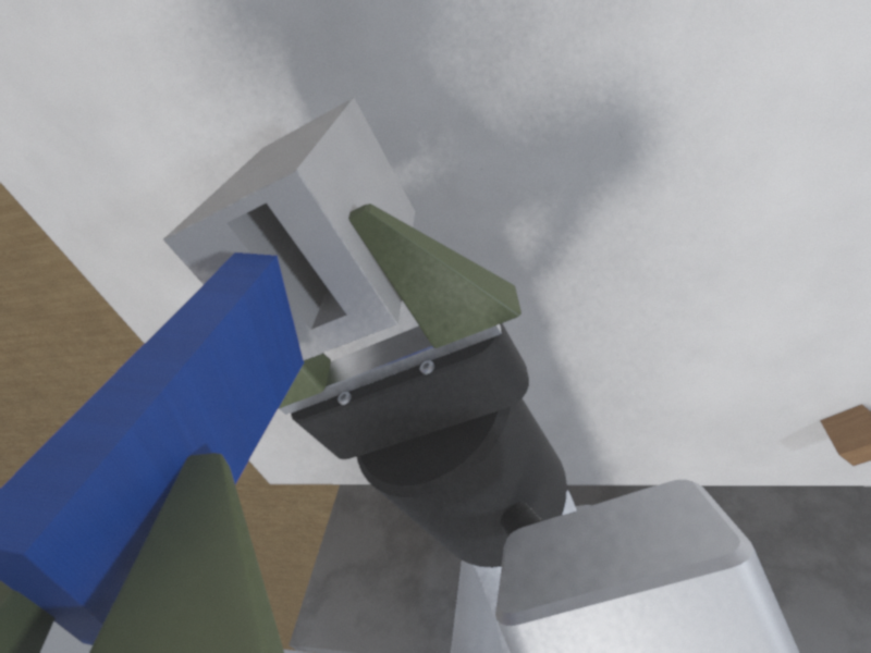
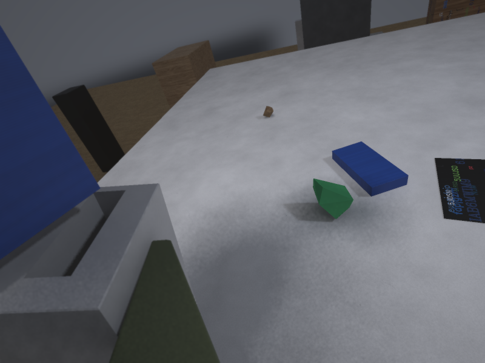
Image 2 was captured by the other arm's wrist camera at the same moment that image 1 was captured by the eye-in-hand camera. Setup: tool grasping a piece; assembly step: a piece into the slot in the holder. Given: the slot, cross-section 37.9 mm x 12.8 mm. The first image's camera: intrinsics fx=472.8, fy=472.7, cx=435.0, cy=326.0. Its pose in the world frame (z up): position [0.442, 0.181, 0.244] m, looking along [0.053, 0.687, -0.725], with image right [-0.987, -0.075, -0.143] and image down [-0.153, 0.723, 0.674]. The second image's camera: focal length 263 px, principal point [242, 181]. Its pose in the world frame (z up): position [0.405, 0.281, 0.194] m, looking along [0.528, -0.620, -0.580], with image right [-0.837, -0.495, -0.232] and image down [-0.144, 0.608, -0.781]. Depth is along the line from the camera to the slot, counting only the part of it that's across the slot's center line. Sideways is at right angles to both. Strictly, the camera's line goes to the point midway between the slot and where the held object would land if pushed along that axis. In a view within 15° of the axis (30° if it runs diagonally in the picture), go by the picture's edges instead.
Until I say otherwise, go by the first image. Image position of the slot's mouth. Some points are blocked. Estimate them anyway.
[290, 271]
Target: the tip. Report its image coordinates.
[272, 311]
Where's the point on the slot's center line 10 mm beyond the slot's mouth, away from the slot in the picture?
[280, 291]
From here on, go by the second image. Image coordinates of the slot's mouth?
[83, 226]
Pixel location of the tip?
[37, 223]
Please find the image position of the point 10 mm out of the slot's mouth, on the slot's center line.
[70, 201]
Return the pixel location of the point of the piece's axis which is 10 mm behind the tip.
[14, 195]
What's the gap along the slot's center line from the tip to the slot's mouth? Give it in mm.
7.1 mm
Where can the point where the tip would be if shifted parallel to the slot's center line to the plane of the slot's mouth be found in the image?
[49, 240]
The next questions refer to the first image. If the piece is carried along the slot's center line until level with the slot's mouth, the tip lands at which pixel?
[280, 297]
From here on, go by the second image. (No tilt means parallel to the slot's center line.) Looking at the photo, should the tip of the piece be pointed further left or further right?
It should be pointed further left.
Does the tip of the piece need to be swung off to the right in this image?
No.
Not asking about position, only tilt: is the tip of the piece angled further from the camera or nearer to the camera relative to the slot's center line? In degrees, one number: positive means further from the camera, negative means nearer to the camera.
-7.0
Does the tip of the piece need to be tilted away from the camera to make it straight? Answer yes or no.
yes
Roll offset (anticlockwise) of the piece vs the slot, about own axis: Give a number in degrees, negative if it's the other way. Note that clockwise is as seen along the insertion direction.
-25.3
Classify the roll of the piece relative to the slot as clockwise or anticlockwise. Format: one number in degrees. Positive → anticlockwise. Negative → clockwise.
-25.3
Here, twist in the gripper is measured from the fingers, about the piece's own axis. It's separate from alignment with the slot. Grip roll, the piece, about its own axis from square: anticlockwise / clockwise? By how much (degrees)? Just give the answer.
4.2 degrees clockwise
